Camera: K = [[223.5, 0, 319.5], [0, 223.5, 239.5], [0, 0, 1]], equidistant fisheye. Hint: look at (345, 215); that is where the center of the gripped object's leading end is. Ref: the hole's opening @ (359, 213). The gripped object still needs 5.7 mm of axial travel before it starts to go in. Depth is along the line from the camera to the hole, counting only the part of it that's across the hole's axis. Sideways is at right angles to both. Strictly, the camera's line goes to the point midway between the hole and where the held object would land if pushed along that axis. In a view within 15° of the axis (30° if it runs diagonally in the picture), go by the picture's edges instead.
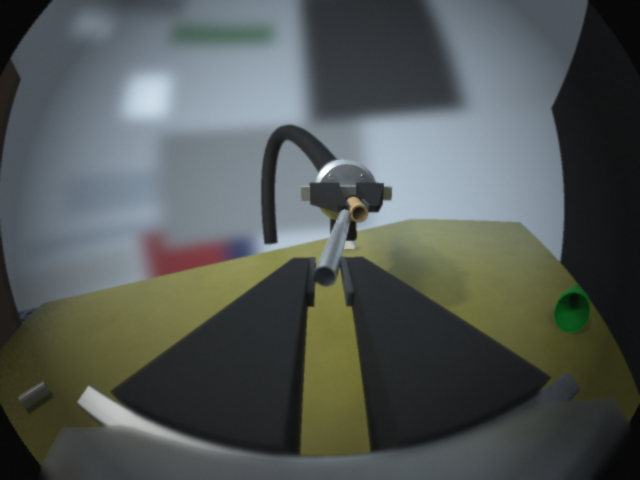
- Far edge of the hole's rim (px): (362, 219)
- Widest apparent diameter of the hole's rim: 14 px
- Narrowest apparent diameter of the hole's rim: 13 px
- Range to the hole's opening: 16.3 cm
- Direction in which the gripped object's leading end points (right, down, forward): [0.19, -0.36, 0.92]
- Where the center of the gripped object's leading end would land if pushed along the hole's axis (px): (344, 213)

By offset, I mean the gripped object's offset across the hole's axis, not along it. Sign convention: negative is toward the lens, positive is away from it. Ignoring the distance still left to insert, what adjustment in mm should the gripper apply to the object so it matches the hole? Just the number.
5.4

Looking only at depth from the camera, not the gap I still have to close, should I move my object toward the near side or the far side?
Toward the far side.

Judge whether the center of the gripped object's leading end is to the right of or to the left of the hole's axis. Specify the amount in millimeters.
Left, 9.6 mm

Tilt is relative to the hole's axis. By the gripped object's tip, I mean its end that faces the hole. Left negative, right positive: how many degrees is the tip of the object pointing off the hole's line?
9°

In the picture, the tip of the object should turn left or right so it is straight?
left
